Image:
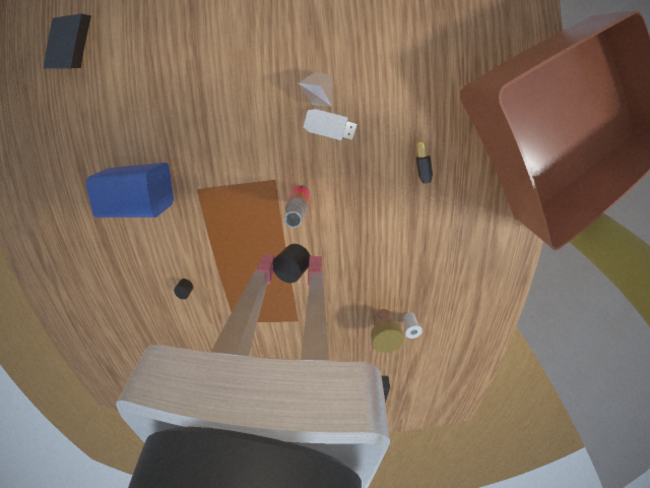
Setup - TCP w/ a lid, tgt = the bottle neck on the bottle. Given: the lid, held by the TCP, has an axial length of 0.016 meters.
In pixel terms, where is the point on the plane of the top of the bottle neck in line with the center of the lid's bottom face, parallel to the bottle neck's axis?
(302, 230)
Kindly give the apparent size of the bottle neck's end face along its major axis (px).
18
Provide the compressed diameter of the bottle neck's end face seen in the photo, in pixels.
16
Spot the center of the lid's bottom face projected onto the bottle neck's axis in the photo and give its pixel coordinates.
(285, 244)
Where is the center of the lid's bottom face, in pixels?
(297, 257)
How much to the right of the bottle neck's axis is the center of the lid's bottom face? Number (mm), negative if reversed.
8.9
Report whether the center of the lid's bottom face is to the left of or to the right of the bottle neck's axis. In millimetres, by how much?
8.9 mm right
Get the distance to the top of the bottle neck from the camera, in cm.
21.8 cm
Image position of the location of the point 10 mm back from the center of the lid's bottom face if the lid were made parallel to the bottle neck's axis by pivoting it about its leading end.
(296, 265)
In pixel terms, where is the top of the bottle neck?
(293, 219)
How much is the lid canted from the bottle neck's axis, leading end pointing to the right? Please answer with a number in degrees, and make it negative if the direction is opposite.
20
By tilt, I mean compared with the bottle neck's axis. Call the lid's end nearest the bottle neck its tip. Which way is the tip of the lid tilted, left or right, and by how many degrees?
Right, 20 degrees
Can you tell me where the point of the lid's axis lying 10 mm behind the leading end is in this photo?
(290, 264)
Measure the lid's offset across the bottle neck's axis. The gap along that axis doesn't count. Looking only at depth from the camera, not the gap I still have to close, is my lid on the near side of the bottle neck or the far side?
It's on the far side.
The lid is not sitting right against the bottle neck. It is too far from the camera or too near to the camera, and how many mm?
Too far from the camera, by 6.6 mm.
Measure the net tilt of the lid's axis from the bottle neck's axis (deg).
20
